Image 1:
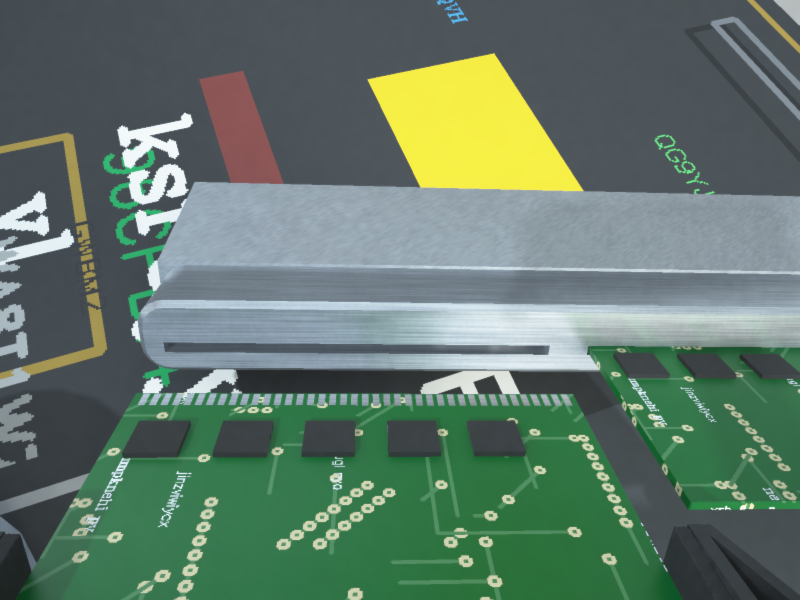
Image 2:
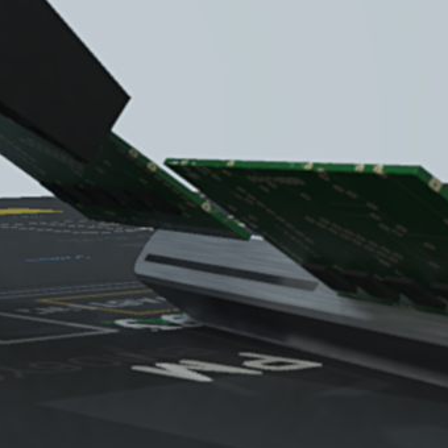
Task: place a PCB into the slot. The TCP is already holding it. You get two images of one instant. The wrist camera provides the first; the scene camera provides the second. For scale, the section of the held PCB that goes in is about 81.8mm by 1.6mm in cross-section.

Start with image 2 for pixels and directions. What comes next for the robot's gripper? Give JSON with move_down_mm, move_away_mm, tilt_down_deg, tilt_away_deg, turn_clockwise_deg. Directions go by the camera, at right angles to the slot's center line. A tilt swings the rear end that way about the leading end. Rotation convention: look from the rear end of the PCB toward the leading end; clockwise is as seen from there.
{"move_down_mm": 0.1, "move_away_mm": -0.1, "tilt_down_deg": 0, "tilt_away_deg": 0, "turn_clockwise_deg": 0}
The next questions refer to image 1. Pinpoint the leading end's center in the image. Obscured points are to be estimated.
(359, 396)
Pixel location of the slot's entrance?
(360, 348)
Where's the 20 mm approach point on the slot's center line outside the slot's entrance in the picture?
(359, 402)
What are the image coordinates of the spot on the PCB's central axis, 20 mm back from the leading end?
(358, 467)
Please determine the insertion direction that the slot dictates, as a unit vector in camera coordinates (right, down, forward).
[-0.05, -0.43, 0.90]
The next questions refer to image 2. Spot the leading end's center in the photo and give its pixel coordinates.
(162, 227)
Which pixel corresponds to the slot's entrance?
(221, 270)
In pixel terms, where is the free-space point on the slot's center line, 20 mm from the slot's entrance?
(156, 223)
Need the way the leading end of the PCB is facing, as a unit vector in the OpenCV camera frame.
[0.79, 0.57, 0.24]
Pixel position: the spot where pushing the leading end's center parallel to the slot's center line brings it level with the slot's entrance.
(221, 270)
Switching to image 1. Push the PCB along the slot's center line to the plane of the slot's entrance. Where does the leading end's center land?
(359, 348)
